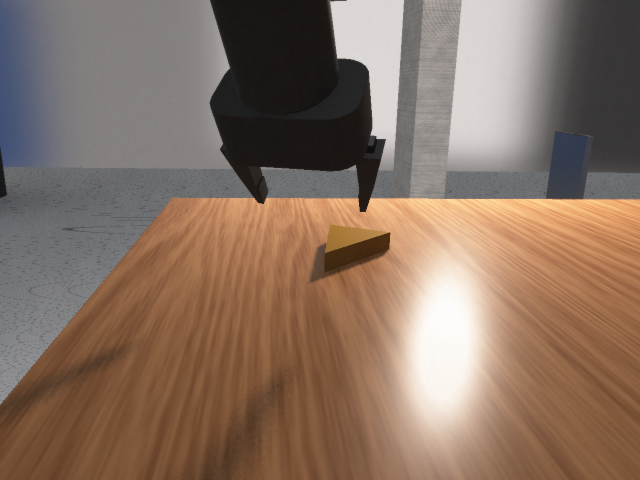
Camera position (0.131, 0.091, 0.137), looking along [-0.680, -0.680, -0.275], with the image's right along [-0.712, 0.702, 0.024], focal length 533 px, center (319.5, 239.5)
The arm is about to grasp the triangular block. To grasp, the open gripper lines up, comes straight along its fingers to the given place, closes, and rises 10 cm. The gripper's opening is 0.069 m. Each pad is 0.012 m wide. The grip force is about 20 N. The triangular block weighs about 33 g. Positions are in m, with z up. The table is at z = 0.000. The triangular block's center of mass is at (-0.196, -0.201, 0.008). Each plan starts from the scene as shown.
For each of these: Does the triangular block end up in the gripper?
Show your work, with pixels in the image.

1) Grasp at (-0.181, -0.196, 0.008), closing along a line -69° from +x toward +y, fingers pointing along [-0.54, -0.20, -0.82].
Open fingertips: (304, 243) and (381, 255)
Their height above the table: 0.008 m
Way in: clear.
The fingers overlap it by 0.014 m from their tips.
Width at the pads: 0.029 m
Once gripped, the pads press on it about 20° from head-on.
Weight: about 33 g
Center of mass: (348, 244)
The pads can hold that.
Answer: Yes.

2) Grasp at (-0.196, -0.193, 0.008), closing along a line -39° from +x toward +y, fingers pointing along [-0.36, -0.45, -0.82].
Open fingertips: (316, 246) and (397, 245)
Their height above the table: 0.008 m
Way in: clear.
The fingers overlap it by 0.013 m from their tips.
Width at the pads: 0.041 m
Once gripped, the pads press on it about 20° from head-on.
Weight: about 33 g
Center of mass: (348, 244)
The pads can hold that.
Answer: Yes.

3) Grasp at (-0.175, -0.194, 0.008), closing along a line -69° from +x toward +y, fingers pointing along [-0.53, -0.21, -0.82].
Open fingertips: (300, 245) and (378, 257)
Their height above the table: 0.008 m
Way in: clear.
The fingers overlap it by 0.014 m from their tips.
Width at the pads: 0.025 m
Once gripped, the pads press on it about 20° from head-on.
Weight: about 33 g
Center of mass: (348, 244)
The pads can hold that.
Answer: Yes.
